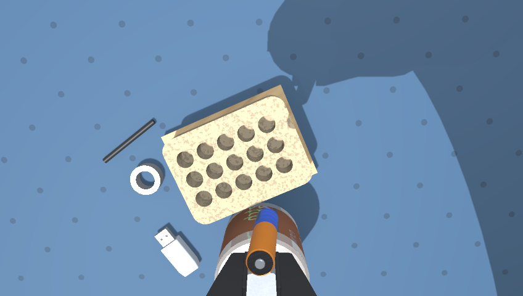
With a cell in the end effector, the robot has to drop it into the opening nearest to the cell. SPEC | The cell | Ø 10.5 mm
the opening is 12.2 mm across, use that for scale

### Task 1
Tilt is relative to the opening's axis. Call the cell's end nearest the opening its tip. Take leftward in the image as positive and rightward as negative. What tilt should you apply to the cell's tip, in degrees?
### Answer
4.4°
